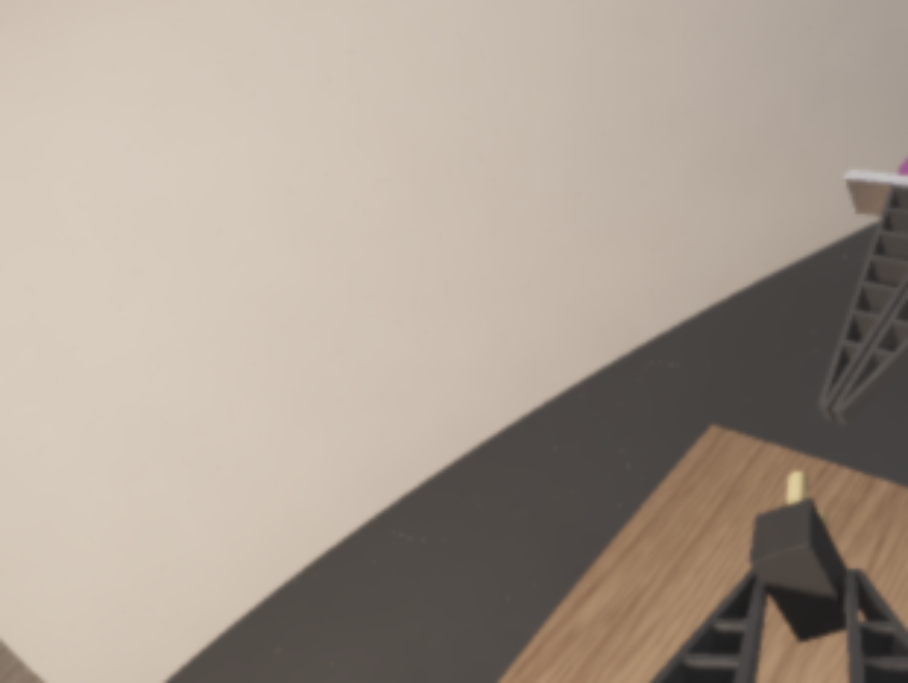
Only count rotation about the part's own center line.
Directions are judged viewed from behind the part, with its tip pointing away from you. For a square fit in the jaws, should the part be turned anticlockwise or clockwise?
clockwise
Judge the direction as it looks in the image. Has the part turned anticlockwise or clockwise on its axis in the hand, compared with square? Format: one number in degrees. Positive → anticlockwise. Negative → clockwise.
+22.7
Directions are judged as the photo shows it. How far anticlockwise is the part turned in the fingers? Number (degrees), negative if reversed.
+22.7
